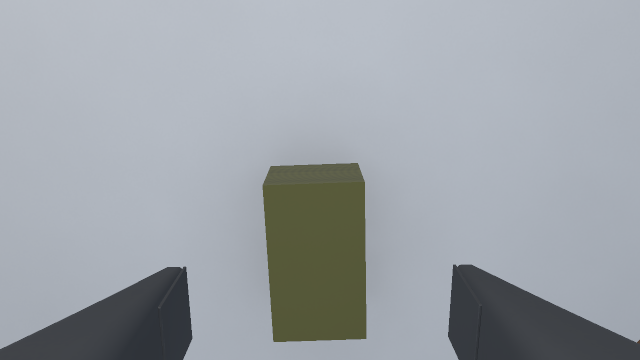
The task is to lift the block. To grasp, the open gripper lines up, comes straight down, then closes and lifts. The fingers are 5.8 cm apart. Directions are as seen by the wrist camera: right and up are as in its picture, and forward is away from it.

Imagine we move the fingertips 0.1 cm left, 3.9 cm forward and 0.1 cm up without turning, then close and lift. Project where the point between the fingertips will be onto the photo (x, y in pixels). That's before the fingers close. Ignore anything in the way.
(317, 264)

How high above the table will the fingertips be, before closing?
3.0 cm

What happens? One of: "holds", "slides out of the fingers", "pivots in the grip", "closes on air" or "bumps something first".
closes on air

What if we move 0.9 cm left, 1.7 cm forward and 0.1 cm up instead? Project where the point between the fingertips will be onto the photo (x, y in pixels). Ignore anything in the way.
(285, 281)

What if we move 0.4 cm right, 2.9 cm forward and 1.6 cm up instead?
(334, 219)

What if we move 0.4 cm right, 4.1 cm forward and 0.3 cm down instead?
(333, 277)

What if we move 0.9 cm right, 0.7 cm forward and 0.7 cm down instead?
(357, 323)

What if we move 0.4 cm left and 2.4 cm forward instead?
(307, 279)
